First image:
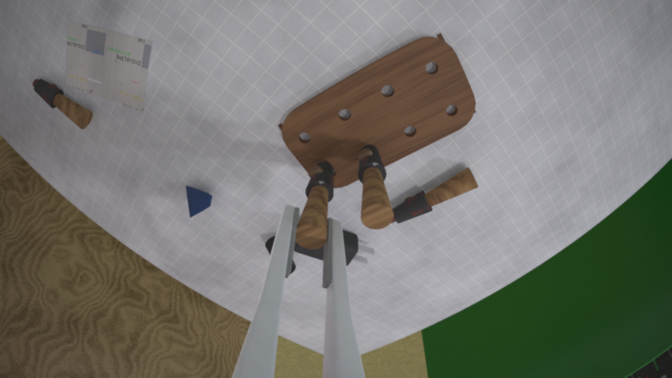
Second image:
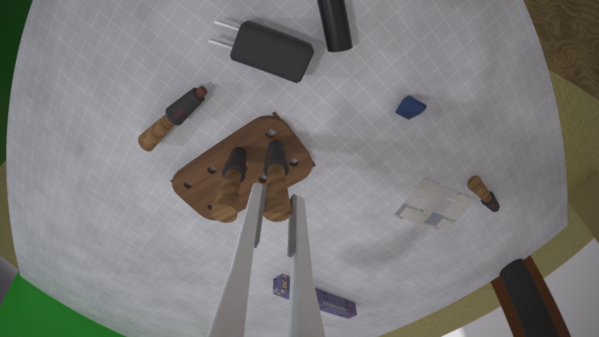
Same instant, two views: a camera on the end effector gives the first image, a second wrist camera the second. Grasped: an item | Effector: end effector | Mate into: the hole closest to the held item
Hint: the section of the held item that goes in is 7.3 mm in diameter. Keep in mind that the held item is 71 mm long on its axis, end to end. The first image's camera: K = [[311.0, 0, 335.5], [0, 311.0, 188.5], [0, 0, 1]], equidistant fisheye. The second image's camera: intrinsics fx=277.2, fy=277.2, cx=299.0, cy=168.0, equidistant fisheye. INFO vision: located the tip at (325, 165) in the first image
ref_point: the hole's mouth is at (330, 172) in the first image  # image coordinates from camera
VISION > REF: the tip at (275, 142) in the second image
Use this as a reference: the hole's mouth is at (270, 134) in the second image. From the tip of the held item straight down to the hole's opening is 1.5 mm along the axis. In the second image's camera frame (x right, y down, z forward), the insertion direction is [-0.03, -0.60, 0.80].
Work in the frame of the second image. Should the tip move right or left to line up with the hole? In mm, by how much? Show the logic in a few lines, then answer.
Tip at (275, 142), hole at (270, 134)
Gap along the axis ≈ 1.5 mm
Pushed straight in, it lands at (275, 141)
Its miss has a component of 5.9 px right
Scale that way ≈ 1.33 px/mm
Offset = 5.9 / 1.33 = 4.4 mm
Final answer: 4.4 mm left

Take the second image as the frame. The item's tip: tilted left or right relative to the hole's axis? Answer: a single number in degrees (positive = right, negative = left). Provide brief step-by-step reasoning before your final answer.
Tip at (275, 142)
50 mm back along its center line: (276, 187)
If it were straight, that would be at (272, 186)
The difference has a component of 4.0 px right
At about 1.64 px/mm, that's 4.0 / 1.64 = 2.4 mm
Its back end leans asin(2.4 / 50) = 3° that way, so its tip points left
Final answer: -3

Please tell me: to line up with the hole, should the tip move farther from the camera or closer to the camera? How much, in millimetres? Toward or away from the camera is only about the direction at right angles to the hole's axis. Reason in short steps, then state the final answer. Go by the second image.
The second image: tip at (275, 142), hole at (270, 134)
The first image: tip at (325, 165), hole at (330, 172)
Let g be the gap along the axis, d the offset away from the second image's camera, and s the offset to the right in the second image
s ≈ 4.4 mm
In the second image it looks 6.2 mm out along the axis: 0.5 g + 0.87 d - 0.02 s = 6.2
In the first image it looks -4.8 mm out along the axis: 0.54 g - 0.84 d - 0.05 s = -4.8
Solving: g = 1.5 mm, d = 6.4 mm
Final answer: 6.4 mm closer
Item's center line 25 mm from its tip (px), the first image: (321, 185)
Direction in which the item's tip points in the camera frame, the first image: [0.08, -0.56, 0.82]
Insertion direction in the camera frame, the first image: [0.03, -0.58, 0.81]
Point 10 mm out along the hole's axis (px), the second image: (269, 141)
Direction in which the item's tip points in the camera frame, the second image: [-0.08, -0.61, 0.79]
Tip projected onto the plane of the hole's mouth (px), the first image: (325, 164)

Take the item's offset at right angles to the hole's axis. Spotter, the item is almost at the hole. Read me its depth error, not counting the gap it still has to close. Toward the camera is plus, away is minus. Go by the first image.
+6.5 mm

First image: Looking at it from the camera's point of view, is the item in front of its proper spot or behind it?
front
